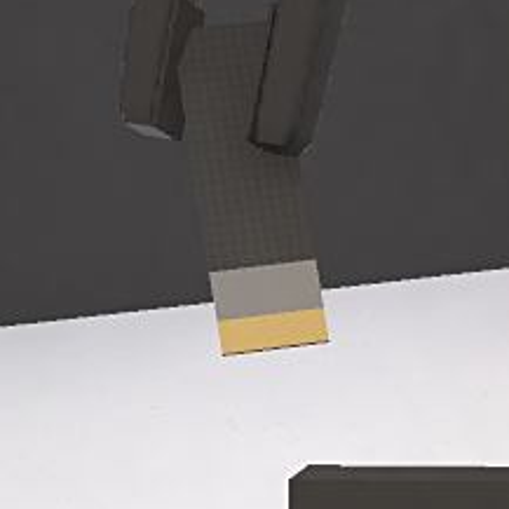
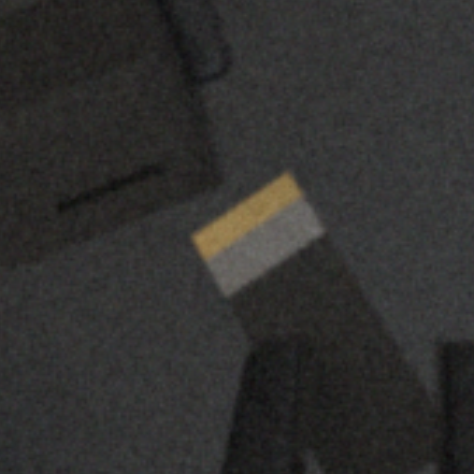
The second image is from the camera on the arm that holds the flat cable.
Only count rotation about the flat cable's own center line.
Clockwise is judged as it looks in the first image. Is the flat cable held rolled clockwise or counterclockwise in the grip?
clockwise
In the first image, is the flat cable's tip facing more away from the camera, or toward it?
toward
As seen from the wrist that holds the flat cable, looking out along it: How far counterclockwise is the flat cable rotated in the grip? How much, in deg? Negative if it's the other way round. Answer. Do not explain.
23
